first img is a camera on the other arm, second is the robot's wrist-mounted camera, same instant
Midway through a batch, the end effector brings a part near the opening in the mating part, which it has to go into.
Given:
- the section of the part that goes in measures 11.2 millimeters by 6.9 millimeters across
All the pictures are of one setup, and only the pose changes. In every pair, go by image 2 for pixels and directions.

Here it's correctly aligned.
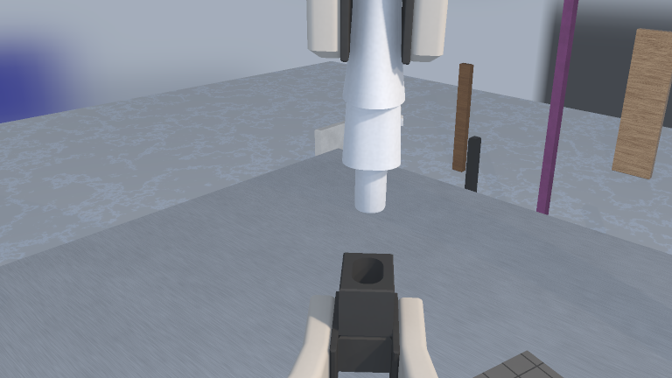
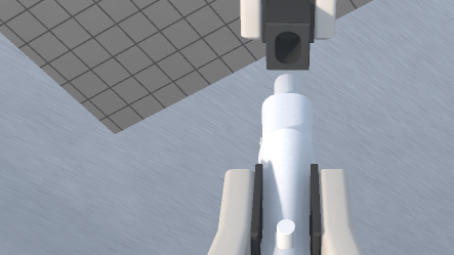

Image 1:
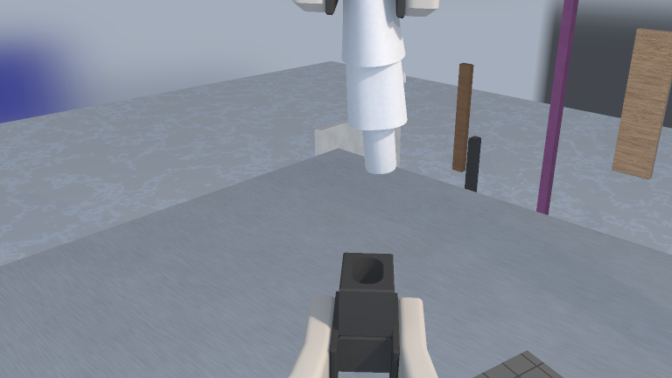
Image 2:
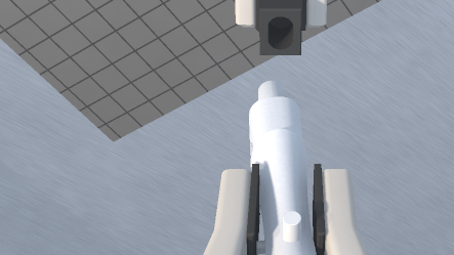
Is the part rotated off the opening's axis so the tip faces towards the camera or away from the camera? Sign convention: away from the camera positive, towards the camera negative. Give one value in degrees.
2
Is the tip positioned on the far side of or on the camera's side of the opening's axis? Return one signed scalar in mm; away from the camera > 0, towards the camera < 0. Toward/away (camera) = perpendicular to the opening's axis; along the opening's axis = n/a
2.2
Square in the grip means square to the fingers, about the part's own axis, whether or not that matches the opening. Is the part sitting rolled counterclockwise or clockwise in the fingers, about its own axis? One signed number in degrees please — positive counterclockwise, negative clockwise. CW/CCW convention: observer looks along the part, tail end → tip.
0
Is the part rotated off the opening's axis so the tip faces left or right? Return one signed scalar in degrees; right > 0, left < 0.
-6
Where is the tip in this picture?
[271, 96]
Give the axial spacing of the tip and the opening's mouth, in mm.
26.3 mm

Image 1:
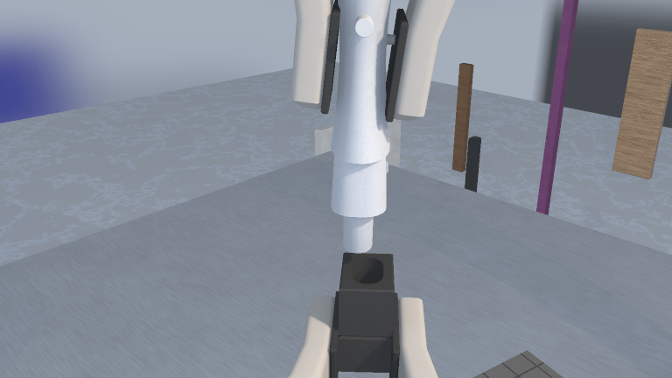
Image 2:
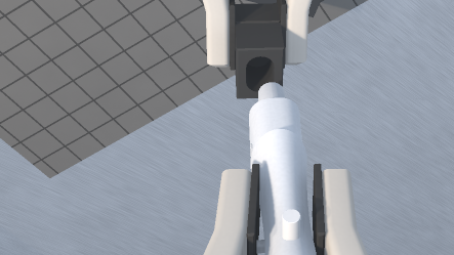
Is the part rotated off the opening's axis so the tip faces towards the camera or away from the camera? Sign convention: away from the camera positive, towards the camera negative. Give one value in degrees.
2
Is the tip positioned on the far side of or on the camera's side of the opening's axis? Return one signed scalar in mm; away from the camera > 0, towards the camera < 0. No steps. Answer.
4.1
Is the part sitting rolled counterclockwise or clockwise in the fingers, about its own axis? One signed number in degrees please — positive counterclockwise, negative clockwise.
0
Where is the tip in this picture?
[271, 98]
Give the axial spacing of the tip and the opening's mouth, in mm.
5.6 mm
